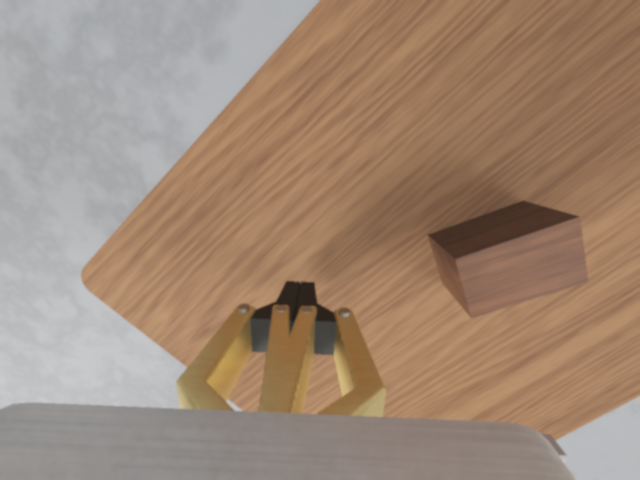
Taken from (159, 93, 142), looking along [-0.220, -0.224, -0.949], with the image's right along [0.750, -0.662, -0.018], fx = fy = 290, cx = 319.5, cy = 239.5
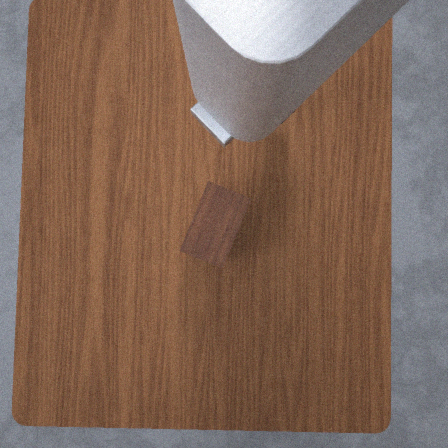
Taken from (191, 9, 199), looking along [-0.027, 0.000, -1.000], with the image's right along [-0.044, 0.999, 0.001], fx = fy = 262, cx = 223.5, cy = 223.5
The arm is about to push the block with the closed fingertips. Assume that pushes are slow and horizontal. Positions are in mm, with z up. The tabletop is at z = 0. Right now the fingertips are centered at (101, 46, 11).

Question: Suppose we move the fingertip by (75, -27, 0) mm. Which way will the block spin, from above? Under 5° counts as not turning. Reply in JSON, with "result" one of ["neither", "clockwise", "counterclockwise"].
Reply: {"result": "clockwise"}

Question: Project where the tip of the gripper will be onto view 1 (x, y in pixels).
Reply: (453, 241)

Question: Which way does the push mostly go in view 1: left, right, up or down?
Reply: right

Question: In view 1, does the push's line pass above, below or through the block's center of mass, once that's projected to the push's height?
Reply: Above it

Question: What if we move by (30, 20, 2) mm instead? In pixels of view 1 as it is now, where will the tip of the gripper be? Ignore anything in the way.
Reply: (318, 232)
